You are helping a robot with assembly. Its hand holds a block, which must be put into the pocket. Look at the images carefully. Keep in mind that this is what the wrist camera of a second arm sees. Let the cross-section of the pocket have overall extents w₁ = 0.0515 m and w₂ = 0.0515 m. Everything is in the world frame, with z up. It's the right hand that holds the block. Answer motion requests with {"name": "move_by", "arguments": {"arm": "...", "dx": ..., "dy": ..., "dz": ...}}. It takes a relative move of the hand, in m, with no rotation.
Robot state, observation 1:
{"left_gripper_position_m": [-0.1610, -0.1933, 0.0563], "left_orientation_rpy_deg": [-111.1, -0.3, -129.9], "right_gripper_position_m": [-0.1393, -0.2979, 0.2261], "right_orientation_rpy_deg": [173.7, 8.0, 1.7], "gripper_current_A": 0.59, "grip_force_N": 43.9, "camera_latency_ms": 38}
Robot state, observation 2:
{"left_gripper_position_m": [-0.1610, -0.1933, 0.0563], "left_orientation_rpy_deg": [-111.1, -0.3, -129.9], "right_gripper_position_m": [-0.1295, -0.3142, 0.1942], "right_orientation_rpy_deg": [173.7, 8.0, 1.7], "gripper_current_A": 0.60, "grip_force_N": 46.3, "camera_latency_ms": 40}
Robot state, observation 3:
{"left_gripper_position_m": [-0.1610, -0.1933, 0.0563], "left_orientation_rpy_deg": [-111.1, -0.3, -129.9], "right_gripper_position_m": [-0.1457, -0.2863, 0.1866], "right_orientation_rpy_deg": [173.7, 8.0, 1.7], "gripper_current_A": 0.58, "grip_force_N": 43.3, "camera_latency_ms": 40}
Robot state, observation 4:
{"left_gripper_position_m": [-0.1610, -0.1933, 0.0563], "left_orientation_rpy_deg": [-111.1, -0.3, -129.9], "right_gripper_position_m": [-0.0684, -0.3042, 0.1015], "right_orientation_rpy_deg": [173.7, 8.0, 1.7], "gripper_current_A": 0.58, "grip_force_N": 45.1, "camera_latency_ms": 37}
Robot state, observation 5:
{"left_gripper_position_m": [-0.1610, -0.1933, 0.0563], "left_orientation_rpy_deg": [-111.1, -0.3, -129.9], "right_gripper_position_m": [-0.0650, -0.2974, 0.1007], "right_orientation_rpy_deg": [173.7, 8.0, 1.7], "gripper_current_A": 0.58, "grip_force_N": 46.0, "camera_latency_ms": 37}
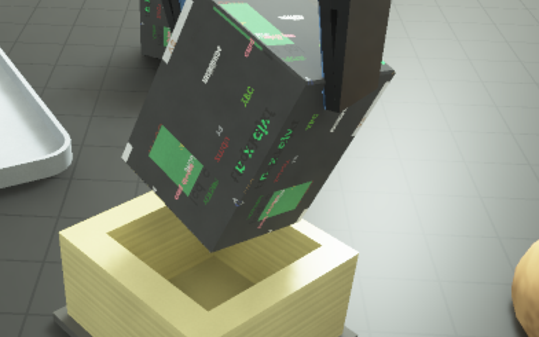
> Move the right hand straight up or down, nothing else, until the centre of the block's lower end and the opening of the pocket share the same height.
{"name": "move_by", "arguments": {"arm": "right", "dx": 0.0000, "dy": 0.0000, "dz": -0.0139}}
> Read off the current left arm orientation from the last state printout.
[-111.1, -0.3, -129.9]
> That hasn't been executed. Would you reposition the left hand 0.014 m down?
{"name": "move_by", "arguments": {"arm": "left", "dx": 0.0000, "dy": 0.0000, "dz": -0.0140}}
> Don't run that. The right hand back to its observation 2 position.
{"name": "move_by", "arguments": {"arm": "right", "dx": -0.0645, "dy": -0.0168, "dz": 0.0935}}
